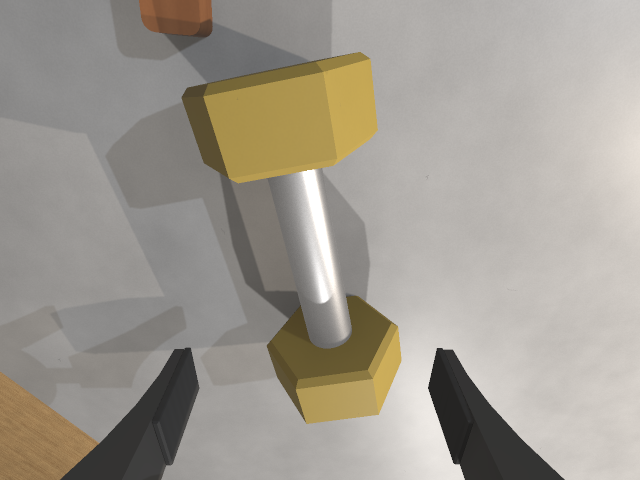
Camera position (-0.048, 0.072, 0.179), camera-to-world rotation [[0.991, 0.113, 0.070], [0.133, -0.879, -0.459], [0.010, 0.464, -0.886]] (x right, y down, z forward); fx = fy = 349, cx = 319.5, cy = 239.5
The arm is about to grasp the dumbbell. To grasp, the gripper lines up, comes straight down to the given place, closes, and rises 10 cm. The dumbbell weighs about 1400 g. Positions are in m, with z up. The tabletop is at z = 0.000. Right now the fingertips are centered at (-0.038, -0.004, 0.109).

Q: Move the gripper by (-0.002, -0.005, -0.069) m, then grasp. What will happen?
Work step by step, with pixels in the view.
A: Open fingertips: (238, 257) and (381, 257)
Their height above the table: 0.040 m
Way in: clear.
The fingers overlap it by 0.004 m from their tips.
They meet a corner or a slope.
That's too steep for friction to hold.
Answer: It slips out of the fingers as they lift.
